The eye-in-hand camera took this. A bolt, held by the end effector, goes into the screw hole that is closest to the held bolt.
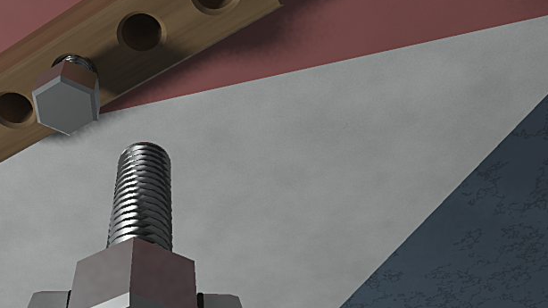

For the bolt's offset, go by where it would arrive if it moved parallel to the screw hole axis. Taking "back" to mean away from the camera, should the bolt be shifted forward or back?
forward
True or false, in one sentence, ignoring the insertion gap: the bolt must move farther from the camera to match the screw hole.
False, it must not move farther from the camera.
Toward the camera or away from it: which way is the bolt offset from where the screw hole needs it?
Away
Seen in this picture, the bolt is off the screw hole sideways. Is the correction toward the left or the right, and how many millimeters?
Toward the left, 3 mm
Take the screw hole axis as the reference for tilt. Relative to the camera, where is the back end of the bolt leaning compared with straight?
Toward the camera
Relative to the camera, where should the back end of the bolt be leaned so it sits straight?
Away from the camera
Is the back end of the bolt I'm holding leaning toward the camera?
Yes.
